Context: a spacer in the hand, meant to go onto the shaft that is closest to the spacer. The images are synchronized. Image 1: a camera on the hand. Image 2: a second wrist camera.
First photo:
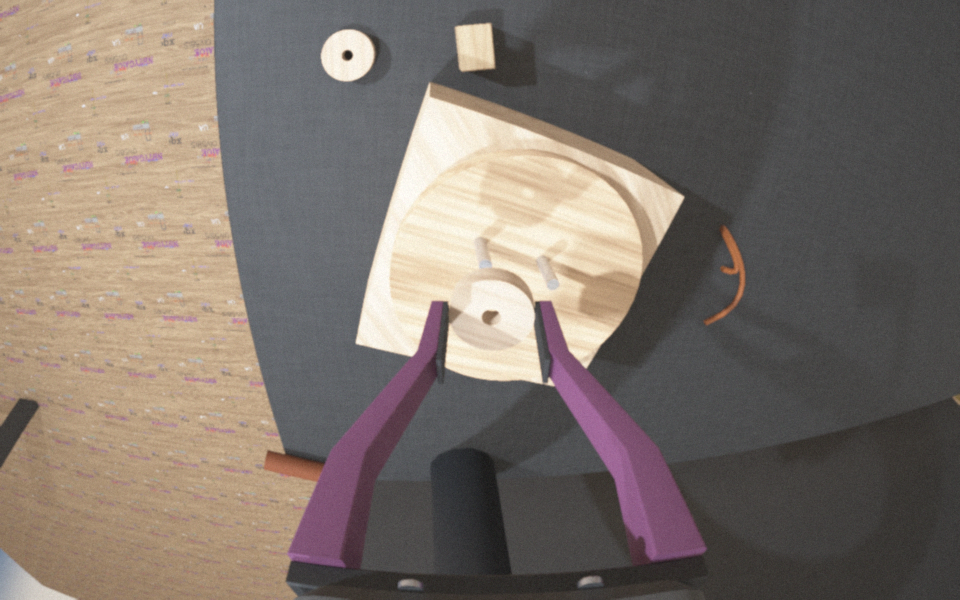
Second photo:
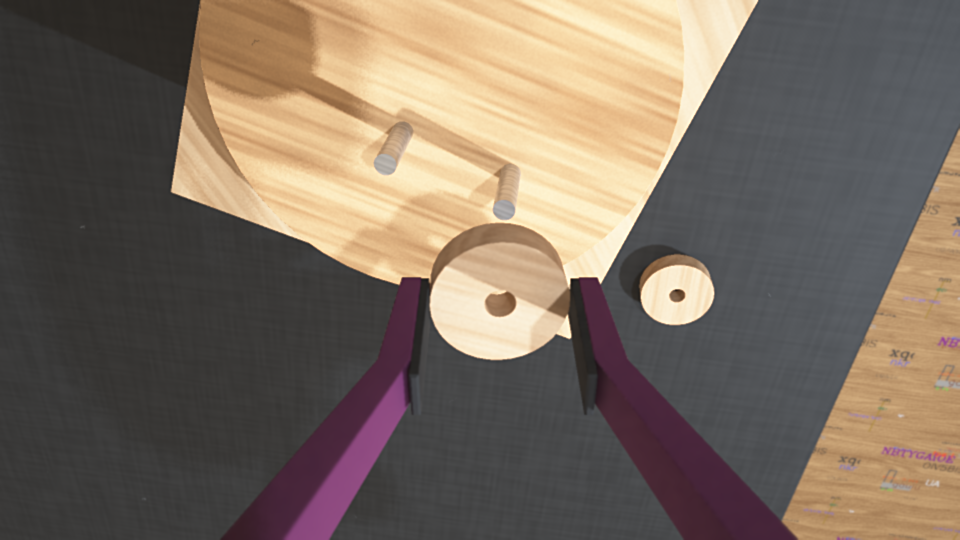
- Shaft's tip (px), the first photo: [485, 265]
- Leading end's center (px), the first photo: [492, 303]
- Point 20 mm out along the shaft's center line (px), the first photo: [491, 289]
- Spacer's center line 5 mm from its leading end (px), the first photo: [491, 310]
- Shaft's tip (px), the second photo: [504, 210]
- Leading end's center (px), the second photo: [497, 281]
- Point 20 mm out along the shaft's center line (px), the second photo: [497, 246]
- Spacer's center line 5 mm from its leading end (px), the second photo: [498, 292]
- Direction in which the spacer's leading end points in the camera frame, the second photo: [-0.06, -0.52, 0.85]
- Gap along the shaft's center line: 33 mm
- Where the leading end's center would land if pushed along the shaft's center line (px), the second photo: [508, 216]
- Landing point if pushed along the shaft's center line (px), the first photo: [483, 262]
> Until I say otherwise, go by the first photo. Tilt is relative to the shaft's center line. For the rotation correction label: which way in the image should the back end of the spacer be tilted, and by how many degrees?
Right, 9°
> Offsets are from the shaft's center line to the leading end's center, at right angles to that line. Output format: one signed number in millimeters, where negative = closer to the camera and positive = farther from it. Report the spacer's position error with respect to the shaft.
-2
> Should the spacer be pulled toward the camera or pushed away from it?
pushed
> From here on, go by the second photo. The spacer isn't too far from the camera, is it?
Yes, it is.
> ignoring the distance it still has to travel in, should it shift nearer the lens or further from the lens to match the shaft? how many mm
nearer the lens, 2 mm
